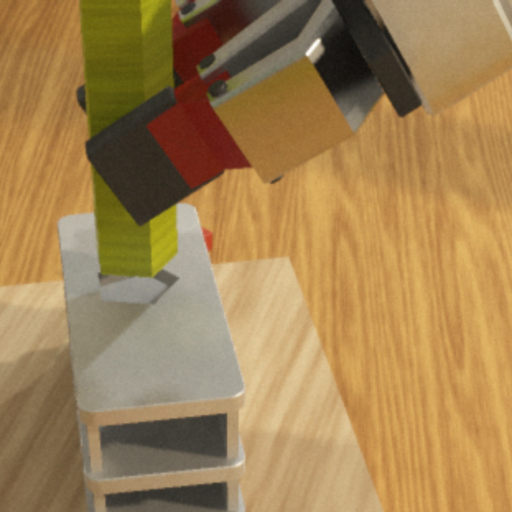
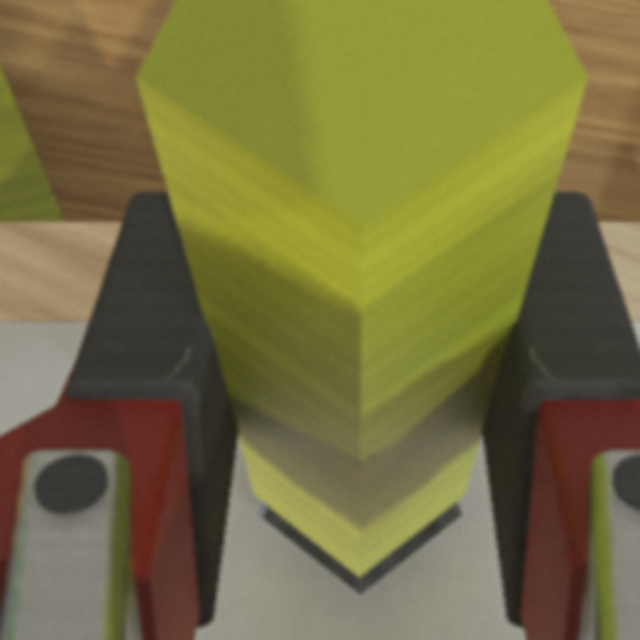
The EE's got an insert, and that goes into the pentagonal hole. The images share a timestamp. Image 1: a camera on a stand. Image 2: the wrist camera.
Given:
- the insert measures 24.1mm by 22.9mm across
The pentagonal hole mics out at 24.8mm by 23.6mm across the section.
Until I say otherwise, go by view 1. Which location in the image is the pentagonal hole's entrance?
(135, 282)
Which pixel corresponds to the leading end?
(134, 257)
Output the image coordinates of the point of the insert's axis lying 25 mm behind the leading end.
(130, 178)
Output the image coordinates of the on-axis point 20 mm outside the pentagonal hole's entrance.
(132, 222)
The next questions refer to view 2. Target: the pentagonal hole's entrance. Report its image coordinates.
(360, 480)
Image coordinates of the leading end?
(359, 460)
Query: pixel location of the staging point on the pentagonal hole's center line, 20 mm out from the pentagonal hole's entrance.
(360, 430)
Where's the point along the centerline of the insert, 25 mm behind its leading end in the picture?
(359, 388)
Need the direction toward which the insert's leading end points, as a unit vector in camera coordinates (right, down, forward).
[0.00, 0.56, 0.83]
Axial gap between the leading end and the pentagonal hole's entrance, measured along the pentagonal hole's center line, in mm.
8.6 mm
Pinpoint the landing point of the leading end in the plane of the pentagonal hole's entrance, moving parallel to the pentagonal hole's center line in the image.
(359, 480)
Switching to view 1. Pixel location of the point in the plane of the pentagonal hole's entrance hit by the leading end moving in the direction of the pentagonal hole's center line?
(135, 282)
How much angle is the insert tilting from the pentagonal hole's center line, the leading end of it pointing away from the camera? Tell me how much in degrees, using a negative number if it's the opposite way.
0
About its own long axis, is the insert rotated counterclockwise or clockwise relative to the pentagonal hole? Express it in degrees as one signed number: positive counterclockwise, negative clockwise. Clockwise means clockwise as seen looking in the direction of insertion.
0
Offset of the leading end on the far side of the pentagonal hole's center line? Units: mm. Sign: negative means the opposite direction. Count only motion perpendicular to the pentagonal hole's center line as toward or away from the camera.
-0.1
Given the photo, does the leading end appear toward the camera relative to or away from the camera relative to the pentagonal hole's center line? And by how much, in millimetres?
0.1 mm toward
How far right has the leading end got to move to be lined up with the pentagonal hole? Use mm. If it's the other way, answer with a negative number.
0.0
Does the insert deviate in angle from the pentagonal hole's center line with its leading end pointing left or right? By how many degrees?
0°
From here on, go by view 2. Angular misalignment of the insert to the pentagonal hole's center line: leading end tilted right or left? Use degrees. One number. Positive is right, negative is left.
0
